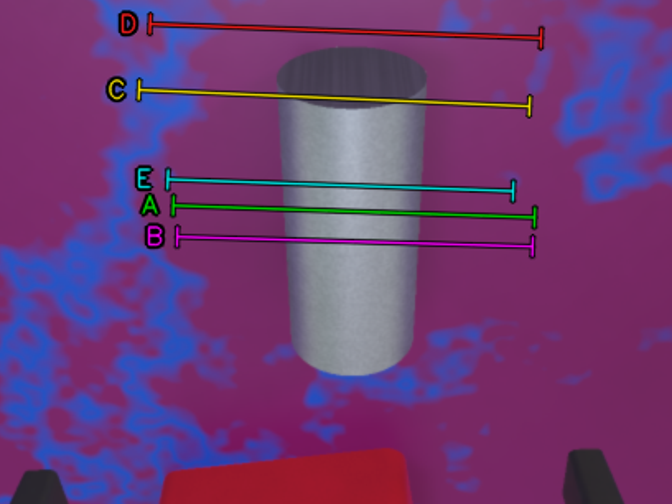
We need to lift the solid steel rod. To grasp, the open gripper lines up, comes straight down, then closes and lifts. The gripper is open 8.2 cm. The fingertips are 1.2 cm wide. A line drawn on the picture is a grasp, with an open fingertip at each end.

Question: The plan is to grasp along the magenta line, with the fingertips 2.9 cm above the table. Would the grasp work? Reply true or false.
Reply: false
